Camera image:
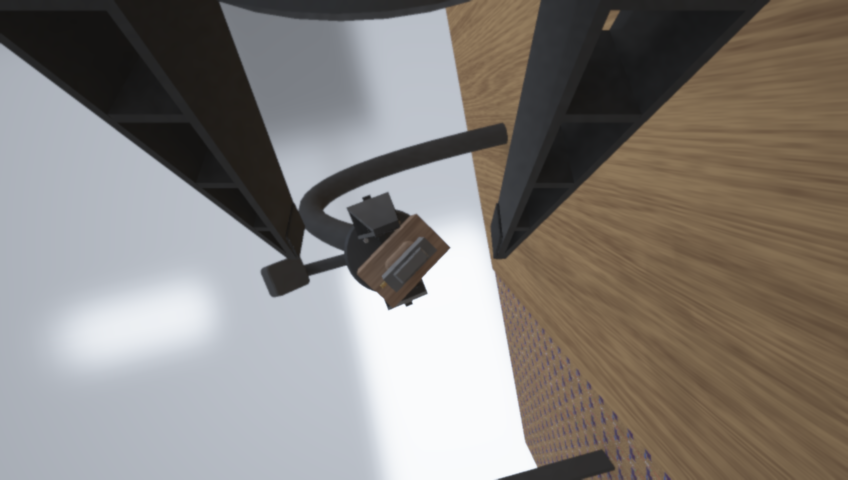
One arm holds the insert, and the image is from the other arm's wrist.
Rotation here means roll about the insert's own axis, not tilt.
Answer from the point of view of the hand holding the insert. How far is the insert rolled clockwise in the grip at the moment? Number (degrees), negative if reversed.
24
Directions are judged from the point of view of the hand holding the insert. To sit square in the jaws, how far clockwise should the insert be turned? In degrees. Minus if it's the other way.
-24
